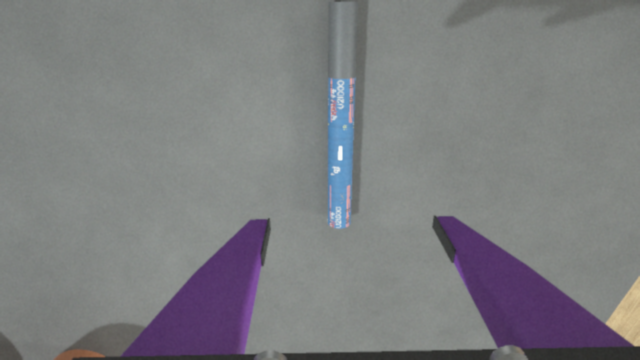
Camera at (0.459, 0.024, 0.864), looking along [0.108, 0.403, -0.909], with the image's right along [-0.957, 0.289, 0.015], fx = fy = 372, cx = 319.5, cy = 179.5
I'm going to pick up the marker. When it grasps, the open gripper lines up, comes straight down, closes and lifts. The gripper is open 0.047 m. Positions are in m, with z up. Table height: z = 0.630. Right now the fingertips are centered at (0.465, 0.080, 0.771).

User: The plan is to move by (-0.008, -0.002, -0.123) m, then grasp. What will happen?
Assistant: The fingers miss it, and close on air.
